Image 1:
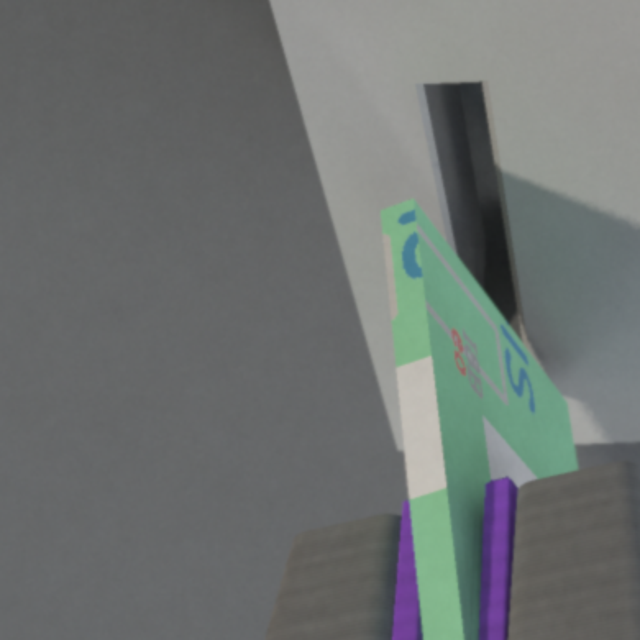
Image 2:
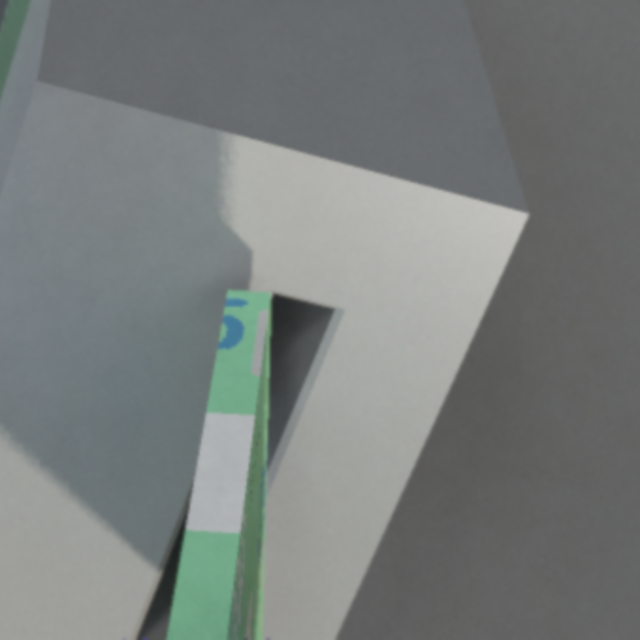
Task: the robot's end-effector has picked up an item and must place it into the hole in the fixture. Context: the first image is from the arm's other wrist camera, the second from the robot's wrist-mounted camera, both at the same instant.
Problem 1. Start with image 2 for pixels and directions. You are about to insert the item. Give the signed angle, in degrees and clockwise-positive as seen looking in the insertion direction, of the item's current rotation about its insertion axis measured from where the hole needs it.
-17°
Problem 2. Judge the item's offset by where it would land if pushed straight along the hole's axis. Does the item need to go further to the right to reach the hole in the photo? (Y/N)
N
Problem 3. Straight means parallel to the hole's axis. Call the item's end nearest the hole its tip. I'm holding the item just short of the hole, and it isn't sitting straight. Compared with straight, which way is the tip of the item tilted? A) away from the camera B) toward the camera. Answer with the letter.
A
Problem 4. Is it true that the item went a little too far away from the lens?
No
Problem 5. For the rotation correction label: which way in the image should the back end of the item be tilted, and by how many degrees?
Right, 6°
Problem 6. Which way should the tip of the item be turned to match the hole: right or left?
Left
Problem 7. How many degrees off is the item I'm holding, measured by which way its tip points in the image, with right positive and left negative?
6°
